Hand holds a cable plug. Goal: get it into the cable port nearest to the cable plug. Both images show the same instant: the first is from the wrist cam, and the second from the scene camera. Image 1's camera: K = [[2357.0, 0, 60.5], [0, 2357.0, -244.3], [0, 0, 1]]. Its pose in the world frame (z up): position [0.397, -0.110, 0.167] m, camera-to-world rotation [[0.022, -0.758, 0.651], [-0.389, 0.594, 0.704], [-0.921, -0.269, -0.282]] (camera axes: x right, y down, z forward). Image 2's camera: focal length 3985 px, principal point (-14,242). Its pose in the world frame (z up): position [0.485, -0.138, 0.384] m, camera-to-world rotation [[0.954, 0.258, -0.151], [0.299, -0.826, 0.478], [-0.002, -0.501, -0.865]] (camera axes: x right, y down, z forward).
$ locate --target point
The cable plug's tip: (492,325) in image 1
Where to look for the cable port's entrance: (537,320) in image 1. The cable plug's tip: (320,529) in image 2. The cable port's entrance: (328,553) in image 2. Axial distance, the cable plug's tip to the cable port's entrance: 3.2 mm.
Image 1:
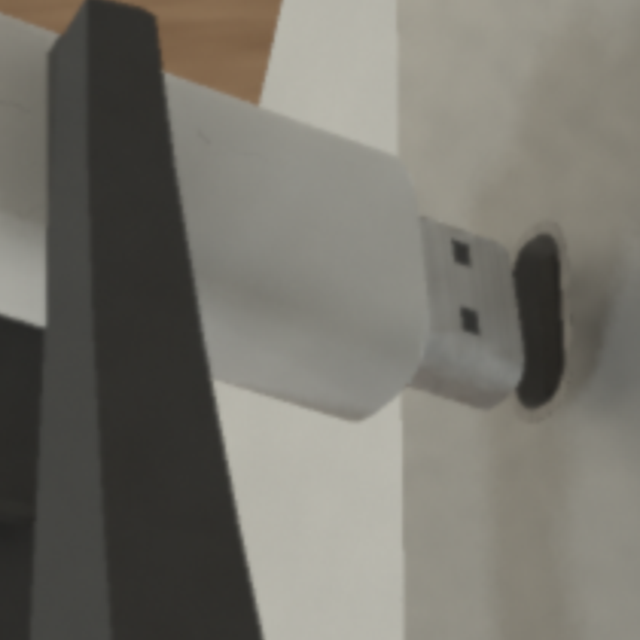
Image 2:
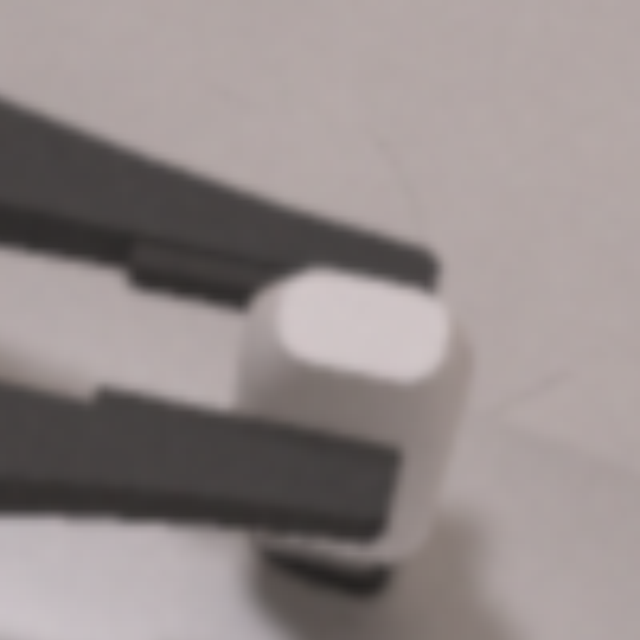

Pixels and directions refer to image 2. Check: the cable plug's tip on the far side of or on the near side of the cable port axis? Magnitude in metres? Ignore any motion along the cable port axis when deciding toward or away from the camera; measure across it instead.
Far side, 0.0004 m
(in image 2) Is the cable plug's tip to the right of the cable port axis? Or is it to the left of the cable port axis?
Left
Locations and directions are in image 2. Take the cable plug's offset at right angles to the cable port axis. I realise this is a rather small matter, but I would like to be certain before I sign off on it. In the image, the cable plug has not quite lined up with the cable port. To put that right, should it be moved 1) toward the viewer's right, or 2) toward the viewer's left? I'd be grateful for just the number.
1
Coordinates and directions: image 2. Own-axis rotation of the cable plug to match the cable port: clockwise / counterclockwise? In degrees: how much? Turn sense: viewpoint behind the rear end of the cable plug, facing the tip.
Clockwise, 11°
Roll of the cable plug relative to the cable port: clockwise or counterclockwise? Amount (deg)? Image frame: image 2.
Counterclockwise, 11°
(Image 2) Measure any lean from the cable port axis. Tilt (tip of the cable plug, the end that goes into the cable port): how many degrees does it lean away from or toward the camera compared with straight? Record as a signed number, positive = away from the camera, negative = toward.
7°
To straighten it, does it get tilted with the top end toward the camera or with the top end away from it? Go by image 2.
Top away
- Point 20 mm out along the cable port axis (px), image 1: (257,255)
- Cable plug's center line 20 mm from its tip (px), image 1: (225,236)
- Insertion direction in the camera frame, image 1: [0.92, 0.27, 0.28]
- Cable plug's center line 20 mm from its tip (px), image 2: (338,443)
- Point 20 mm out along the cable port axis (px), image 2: (346,442)
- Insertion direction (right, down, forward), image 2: [0.00, 0.50, 0.87]
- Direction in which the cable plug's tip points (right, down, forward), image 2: [0.01, 0.40, 0.92]
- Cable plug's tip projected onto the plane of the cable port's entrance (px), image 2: (318,546)
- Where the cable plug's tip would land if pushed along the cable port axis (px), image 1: (536,335)
